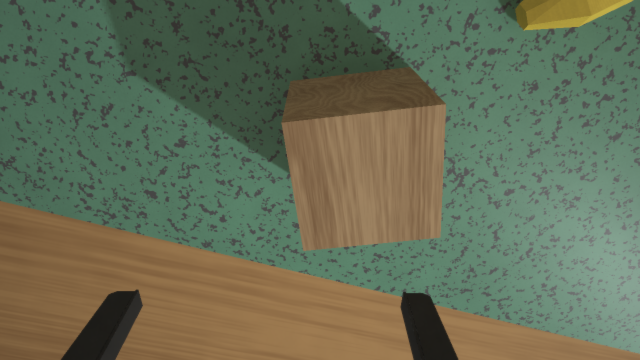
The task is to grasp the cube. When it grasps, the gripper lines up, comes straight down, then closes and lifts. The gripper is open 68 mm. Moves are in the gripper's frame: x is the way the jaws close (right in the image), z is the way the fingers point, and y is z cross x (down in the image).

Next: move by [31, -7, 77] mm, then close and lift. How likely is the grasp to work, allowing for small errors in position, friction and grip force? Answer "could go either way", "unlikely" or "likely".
likely

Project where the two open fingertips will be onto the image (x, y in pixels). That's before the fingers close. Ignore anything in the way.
[282, 152] and [440, 154]

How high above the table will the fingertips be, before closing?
24 mm

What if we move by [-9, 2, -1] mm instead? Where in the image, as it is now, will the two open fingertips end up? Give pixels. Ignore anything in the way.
[105, 305] and [368, 307]

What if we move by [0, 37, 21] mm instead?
[185, 331] and [377, 332]

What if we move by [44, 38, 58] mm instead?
[310, 263] and [464, 264]

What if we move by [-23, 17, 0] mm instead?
[69, 341] and [312, 343]
